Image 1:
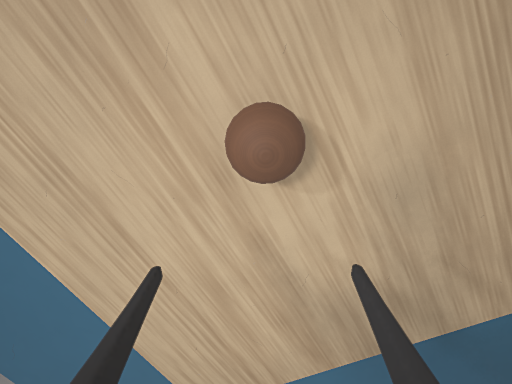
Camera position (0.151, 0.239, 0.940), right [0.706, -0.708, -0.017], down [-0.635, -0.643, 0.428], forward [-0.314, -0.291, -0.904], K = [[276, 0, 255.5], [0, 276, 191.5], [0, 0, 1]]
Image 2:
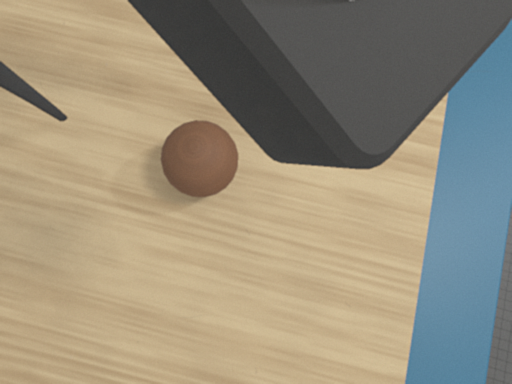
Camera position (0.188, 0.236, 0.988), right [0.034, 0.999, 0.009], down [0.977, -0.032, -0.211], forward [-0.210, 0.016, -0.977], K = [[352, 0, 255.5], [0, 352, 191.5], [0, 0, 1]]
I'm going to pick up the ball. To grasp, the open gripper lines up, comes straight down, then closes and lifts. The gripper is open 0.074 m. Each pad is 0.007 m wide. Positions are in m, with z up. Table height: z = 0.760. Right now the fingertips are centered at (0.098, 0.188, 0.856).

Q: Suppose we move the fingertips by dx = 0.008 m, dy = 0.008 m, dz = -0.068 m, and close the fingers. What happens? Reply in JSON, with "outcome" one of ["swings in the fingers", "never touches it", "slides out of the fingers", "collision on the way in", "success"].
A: {"outcome": "slides out of the fingers"}
